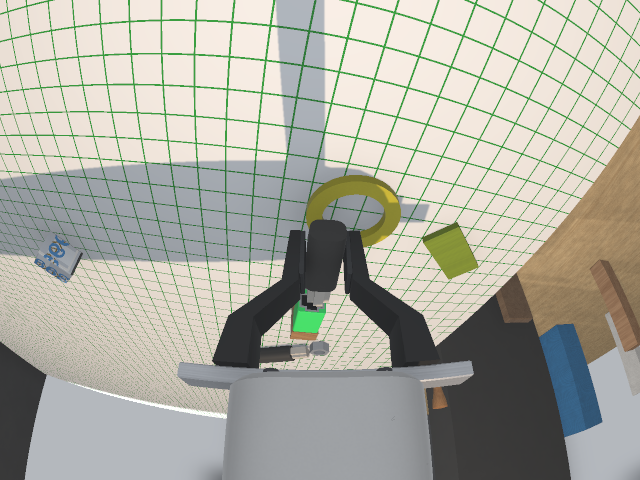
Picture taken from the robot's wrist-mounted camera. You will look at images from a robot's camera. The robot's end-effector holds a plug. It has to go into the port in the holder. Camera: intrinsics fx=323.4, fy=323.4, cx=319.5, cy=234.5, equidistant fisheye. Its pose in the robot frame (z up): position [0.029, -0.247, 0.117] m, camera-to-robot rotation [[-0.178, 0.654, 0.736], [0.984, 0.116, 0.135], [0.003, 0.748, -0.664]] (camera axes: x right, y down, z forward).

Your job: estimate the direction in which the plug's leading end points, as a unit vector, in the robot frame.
[1.00, 0.08, 0.05]
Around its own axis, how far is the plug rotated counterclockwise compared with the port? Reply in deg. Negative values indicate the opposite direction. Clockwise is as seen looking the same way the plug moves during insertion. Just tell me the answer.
0
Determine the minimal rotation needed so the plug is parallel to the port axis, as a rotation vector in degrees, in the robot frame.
[0, 3, -5]
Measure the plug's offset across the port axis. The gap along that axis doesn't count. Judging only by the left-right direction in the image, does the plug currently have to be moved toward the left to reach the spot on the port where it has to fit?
Yes
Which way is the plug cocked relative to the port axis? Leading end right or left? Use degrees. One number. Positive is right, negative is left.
5
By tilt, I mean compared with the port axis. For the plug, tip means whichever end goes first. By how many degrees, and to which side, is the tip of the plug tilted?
5° to the right
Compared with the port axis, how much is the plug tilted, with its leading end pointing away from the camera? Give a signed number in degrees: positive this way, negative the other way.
-1
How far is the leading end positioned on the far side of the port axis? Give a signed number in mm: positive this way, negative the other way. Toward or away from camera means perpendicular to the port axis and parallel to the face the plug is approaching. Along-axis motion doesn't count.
-4.4
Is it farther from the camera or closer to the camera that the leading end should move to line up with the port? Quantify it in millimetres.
farther, 4.4 mm
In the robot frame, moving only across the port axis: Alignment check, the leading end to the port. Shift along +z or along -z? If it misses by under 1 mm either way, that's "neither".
-z
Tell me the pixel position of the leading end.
(317, 297)
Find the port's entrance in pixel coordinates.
(312, 301)
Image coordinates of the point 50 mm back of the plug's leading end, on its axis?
(327, 232)
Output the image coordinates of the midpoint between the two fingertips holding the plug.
(324, 242)
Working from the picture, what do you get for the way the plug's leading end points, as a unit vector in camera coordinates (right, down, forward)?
[-0.09, 0.70, 0.71]
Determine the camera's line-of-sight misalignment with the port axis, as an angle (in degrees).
31°
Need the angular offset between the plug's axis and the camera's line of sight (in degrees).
33°
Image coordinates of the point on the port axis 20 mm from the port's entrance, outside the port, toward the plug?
(318, 282)
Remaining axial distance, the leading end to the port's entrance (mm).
12.3 mm
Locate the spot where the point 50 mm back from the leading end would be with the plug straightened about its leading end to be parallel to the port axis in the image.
(338, 237)
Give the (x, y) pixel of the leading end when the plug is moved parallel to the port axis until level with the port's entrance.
(313, 308)
